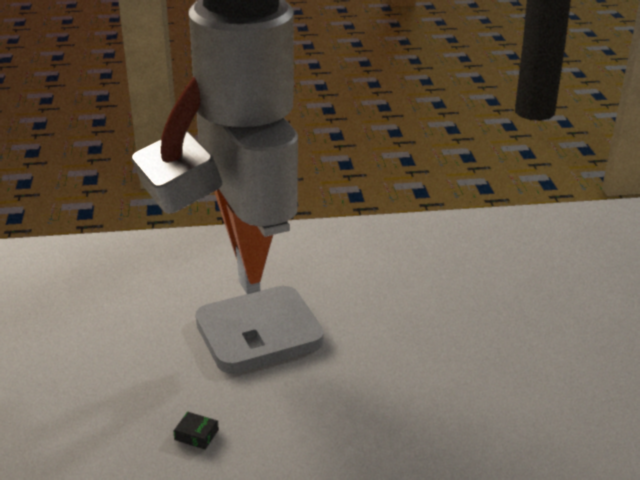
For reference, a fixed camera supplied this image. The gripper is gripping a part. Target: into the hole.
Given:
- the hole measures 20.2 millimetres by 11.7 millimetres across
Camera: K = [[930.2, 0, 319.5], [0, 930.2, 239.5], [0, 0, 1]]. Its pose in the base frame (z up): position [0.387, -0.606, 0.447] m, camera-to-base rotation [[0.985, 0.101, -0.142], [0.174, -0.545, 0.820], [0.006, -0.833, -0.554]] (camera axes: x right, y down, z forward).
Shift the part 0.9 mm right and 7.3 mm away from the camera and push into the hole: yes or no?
No. That move goes the wrong way. Move the part 0.9 mm right and 7.3 mm towards the camera. Then push it straight in.
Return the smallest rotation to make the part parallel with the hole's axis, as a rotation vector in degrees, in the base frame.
[1, 2, 0]
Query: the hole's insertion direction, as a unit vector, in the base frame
[0.00, 0.00, -1.00]
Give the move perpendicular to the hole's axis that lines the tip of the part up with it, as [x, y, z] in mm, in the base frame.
[2.8, -6.8, 0.0]
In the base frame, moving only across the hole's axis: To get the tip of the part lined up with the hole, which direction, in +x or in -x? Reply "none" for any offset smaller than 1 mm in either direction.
+x
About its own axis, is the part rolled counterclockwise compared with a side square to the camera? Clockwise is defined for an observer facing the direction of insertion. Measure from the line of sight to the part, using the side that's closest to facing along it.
yes
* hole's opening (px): (253, 339)
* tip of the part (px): (249, 285)
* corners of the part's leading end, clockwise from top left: (238, 280), (252, 277), (261, 291), (247, 294)
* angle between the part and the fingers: 4°
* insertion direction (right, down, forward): [-0.01, 0.83, 0.55]
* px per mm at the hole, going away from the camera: 0.9
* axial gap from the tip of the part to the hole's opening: 42.8 mm
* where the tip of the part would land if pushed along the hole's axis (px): (251, 332)
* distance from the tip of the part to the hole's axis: 7.4 mm
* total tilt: 2°
